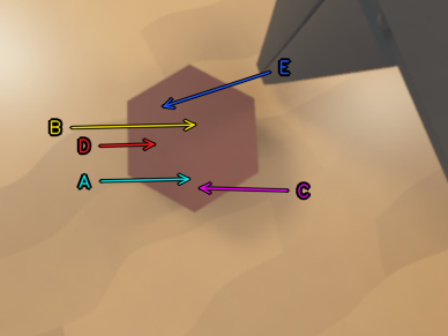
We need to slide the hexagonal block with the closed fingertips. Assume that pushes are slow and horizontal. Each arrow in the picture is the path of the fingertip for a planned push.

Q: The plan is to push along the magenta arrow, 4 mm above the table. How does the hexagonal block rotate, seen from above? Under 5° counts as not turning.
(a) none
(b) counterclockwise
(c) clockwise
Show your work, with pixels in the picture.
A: The push goes from [287, 190] to [200, 188].
In the picture, it goes mostly left.
The center of mass is at [188, 140].
The push's line passes below the center of mass.
Pushing left, below the center of mass, turns it clockwise.
Answer: c
